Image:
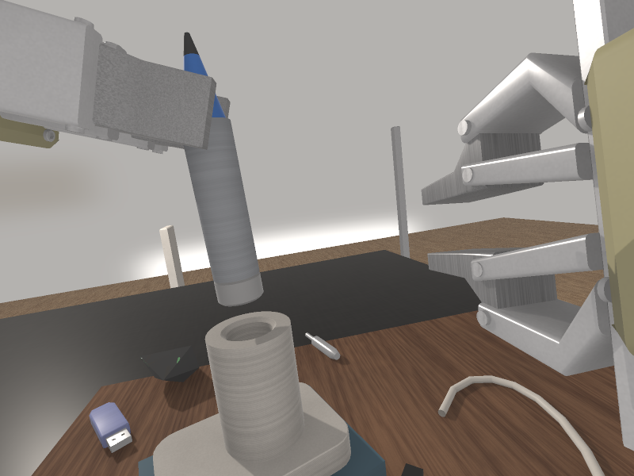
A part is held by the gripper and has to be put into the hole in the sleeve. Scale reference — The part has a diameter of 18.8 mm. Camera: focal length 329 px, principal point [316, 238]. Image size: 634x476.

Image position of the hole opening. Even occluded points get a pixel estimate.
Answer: [248, 328]
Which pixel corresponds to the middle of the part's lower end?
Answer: [241, 298]
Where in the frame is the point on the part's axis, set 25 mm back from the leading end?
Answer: [229, 240]
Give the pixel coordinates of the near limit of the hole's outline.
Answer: [250, 337]
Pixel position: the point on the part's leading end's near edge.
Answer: [242, 304]
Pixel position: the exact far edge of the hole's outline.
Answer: [247, 319]
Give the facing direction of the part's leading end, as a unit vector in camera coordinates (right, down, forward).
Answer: [0.15, 0.97, 0.19]
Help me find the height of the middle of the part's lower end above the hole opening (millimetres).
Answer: 12.0
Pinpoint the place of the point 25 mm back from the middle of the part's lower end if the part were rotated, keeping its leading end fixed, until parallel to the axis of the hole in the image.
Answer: [232, 239]
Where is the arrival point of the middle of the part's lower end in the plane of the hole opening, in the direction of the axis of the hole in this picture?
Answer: [245, 325]
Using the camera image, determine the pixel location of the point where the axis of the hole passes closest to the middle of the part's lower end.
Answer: [244, 300]
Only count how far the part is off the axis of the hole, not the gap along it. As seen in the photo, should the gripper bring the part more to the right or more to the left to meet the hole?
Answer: It should bring it more to the right.
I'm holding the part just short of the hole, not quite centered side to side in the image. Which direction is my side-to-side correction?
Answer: Rightward.
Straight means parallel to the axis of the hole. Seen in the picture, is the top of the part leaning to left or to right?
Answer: left
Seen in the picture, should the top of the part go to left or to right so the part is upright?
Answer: right
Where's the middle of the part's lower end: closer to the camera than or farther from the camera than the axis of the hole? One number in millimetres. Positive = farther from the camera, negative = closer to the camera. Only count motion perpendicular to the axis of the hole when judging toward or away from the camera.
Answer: 3.7
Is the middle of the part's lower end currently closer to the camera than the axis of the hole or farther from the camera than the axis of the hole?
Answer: farther
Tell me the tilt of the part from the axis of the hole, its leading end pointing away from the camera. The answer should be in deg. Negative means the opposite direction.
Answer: 1
